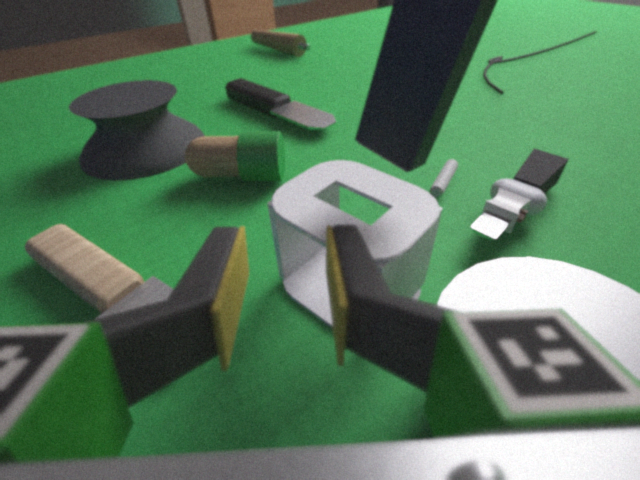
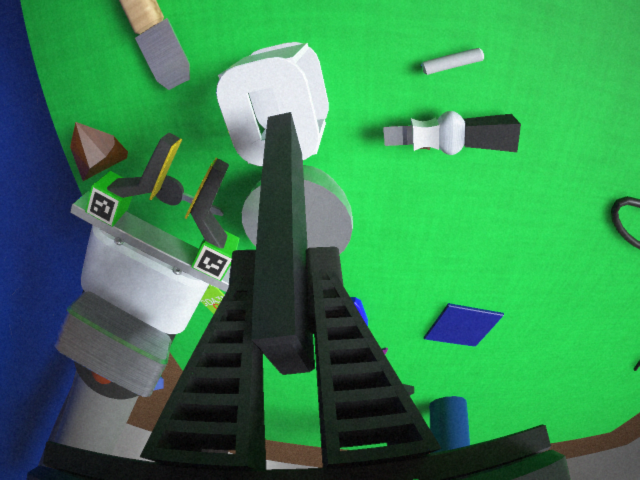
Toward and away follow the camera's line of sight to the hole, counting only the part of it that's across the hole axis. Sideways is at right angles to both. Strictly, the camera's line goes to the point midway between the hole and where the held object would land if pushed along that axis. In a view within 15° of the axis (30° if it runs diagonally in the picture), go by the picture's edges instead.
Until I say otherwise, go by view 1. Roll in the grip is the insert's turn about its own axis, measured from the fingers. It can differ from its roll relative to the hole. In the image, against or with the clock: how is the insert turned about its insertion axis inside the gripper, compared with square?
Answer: against the clock
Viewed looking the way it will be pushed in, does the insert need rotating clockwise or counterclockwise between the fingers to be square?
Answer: clockwise
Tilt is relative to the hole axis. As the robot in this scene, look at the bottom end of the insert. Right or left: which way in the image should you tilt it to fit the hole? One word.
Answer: right
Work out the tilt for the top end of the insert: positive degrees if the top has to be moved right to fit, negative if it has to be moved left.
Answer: -13°
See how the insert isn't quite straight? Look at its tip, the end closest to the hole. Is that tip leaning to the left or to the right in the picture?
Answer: Left
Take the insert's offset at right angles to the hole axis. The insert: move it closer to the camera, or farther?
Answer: Closer
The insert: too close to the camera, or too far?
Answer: Too far
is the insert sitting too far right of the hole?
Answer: yes
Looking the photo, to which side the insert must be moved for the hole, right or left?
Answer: Left
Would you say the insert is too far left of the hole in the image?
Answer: No
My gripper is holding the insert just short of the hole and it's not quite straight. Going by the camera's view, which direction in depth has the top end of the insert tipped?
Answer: Away from the camera
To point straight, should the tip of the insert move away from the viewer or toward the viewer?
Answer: away
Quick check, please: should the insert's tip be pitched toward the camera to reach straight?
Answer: No
